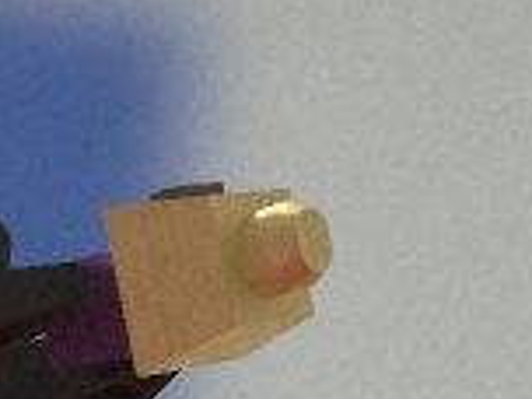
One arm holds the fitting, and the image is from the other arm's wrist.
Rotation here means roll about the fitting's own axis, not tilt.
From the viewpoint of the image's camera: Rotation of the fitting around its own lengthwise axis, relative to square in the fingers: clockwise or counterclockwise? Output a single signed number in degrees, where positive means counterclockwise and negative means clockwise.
22.4
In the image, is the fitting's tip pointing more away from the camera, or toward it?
toward
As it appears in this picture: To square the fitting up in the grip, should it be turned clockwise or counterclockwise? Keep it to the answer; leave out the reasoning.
clockwise
